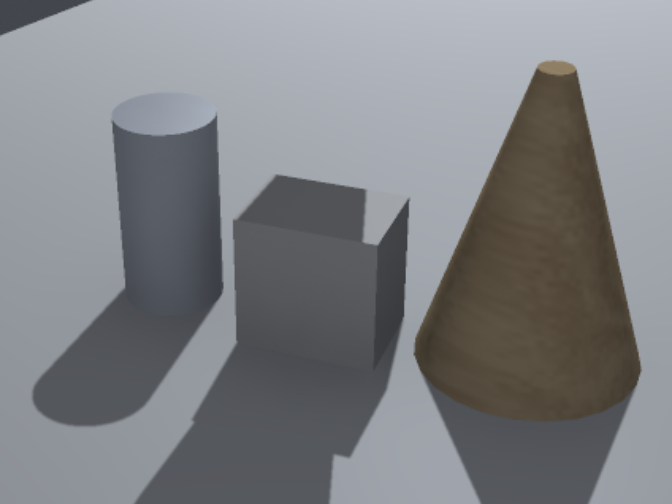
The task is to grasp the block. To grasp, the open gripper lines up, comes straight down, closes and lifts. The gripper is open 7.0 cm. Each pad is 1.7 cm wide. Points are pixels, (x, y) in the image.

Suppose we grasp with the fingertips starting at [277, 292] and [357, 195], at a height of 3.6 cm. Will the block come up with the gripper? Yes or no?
Yes
